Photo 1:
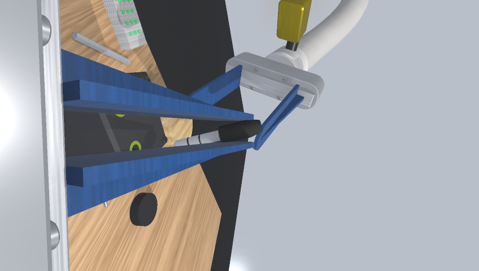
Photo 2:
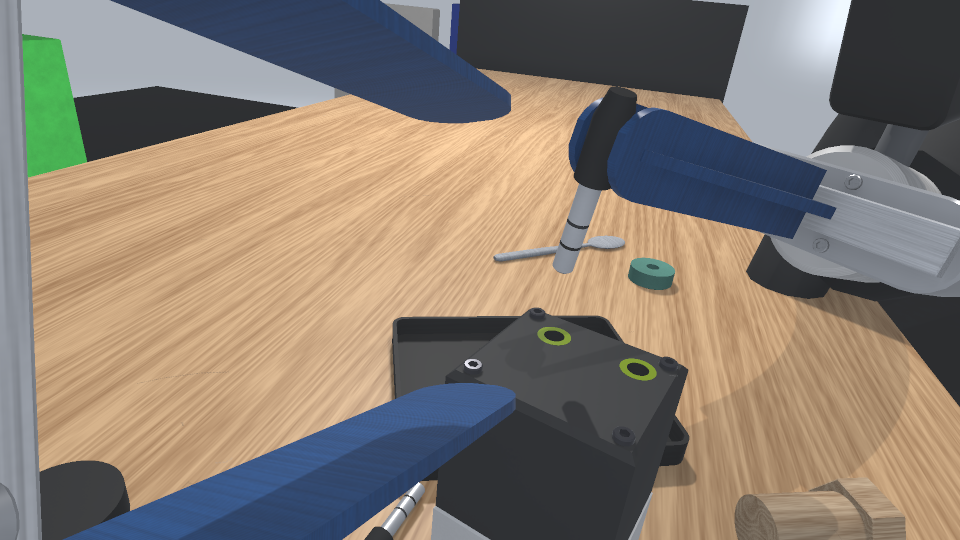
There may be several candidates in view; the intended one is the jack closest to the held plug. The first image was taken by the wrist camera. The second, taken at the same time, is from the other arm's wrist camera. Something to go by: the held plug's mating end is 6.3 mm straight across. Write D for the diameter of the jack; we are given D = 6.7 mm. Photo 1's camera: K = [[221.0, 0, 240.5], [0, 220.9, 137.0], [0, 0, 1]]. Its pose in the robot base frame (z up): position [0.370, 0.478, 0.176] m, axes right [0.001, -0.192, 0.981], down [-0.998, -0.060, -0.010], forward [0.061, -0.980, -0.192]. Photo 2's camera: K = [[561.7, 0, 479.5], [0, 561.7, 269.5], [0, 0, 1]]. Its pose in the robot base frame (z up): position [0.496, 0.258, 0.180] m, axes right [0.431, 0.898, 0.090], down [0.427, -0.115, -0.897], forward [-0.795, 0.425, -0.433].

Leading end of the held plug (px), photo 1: (176, 145)
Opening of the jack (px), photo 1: (135, 149)
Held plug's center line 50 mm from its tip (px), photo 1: (253, 127)
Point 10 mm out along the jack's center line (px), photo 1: (150, 149)
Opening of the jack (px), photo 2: (554, 335)
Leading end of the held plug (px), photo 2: (561, 269)
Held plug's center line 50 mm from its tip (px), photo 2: (617, 108)
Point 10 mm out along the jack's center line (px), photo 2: (558, 309)
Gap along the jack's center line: 25.6 mm
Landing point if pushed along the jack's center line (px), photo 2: (549, 341)
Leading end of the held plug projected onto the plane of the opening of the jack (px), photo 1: (139, 145)

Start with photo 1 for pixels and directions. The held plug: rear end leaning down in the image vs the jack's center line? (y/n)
No

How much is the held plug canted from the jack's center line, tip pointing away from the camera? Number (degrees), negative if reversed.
1

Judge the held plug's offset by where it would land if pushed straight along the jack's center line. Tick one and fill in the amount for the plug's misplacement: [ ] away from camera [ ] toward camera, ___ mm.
Away from camera, 3.4 mm

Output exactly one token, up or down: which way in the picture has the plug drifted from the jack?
up

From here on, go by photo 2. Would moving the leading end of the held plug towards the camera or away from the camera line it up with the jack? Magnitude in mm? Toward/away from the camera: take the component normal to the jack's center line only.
Away, 4.0 mm

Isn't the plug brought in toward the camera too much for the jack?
Yes

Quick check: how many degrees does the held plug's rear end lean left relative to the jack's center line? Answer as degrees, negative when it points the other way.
-8

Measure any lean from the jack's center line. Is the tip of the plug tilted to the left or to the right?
The tip is tilted to the left.
